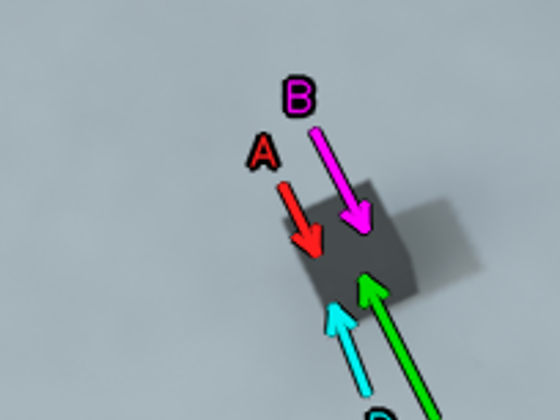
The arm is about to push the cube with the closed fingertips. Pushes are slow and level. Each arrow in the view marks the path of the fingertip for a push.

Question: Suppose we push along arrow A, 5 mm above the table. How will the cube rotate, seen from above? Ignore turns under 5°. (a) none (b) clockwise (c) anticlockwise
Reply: c
